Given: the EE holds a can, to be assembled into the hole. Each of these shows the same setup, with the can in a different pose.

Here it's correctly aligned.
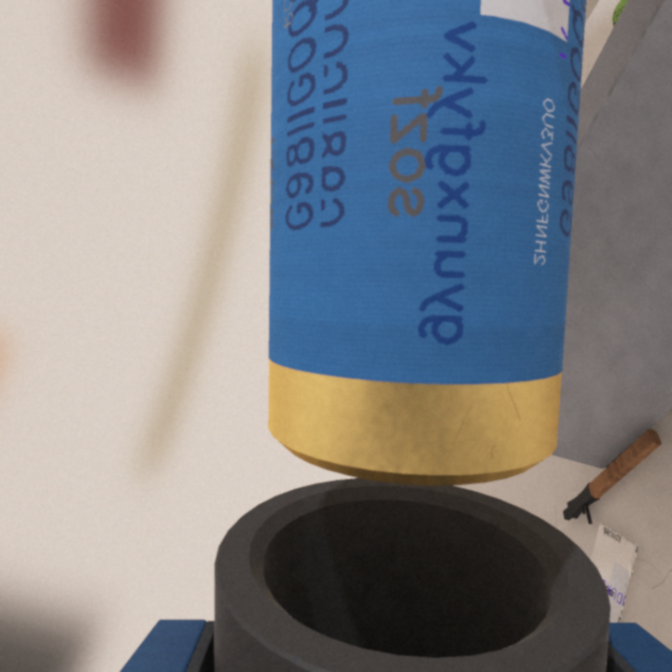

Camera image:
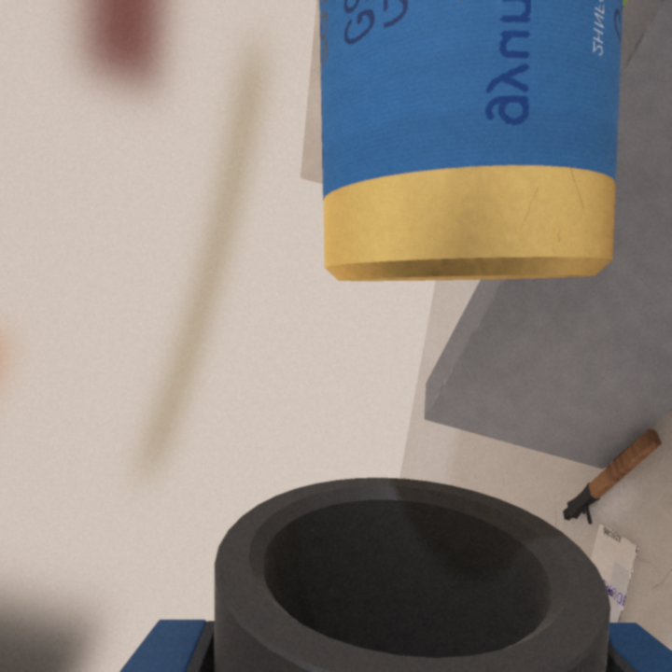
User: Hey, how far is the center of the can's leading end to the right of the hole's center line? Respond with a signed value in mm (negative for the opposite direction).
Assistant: 6.9
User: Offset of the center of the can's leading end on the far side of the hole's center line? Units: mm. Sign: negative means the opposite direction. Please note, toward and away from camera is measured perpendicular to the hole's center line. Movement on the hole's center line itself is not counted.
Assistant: 5.5
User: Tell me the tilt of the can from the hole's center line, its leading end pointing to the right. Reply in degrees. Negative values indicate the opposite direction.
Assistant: 2
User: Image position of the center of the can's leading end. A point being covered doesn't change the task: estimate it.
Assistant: [458, 278]
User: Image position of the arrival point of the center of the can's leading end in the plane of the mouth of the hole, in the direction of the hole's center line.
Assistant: [446, 533]
